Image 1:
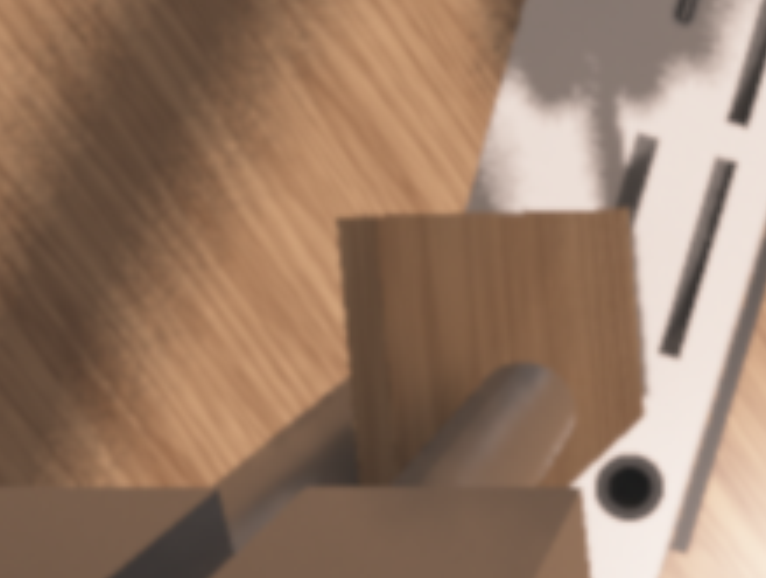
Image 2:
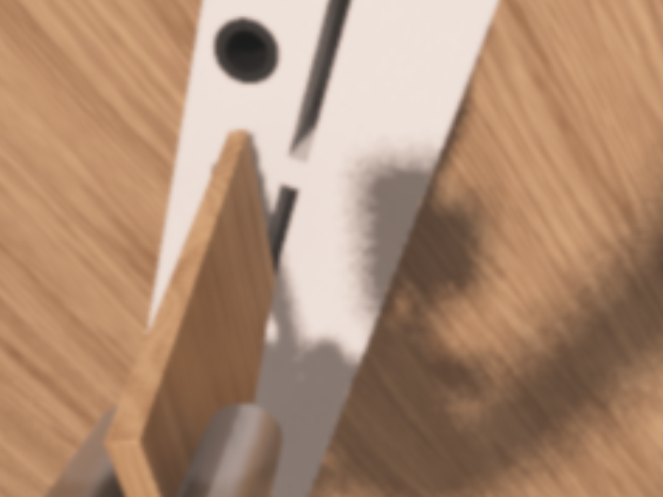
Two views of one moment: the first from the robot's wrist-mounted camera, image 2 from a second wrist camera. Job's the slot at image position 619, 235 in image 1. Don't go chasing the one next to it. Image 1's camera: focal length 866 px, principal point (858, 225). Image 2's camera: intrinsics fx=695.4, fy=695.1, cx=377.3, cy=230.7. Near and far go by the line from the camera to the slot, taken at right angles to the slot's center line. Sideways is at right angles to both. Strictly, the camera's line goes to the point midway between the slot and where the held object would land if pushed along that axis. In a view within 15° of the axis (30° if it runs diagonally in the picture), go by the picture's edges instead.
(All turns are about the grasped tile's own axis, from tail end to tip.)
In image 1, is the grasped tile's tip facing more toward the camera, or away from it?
away

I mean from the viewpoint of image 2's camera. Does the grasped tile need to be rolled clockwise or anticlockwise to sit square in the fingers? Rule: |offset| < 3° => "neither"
clockwise

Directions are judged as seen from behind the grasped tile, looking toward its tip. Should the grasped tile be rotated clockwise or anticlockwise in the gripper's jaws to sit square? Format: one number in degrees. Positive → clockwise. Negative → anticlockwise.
4
